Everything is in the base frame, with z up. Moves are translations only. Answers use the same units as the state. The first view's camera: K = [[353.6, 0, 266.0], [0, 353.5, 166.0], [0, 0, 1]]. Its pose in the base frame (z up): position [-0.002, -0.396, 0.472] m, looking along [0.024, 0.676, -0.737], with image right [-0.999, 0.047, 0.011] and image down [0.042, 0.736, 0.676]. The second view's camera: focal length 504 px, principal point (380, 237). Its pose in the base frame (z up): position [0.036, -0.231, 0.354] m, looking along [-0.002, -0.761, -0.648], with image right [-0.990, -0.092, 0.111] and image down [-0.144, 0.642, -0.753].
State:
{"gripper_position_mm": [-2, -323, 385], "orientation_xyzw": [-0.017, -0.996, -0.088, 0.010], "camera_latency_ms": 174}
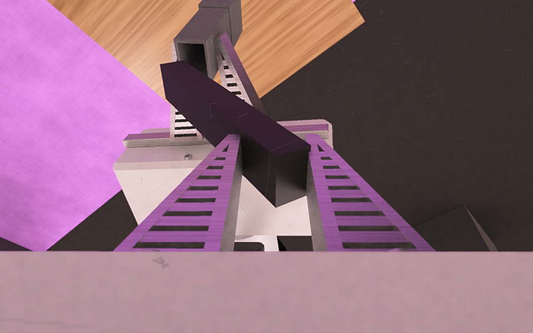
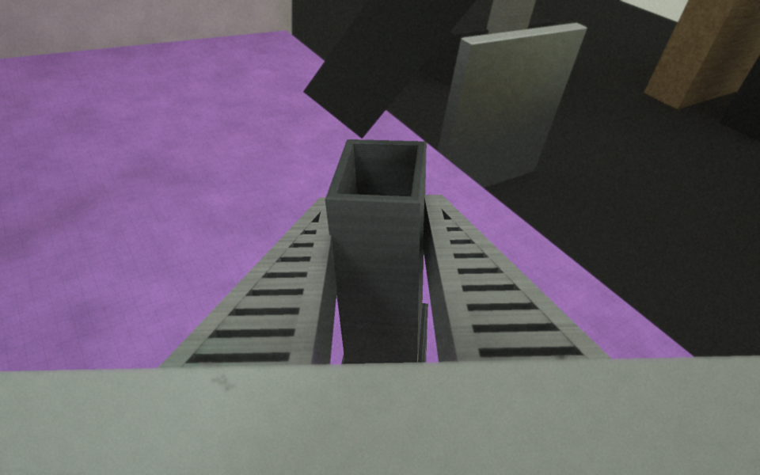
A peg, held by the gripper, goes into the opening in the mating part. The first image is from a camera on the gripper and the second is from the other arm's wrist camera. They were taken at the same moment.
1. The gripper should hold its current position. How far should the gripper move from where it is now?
[0, 0, 0]

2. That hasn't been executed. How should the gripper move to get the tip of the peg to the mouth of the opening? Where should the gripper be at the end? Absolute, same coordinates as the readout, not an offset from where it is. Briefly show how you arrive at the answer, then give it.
Now at [-2, -323, 385]
Move by [-8, -2, -13]
x: -2 - 8 = -10
y: -323 - 2 = -325
z: 385 - 13 = 372
So: [-10, -325, 372]
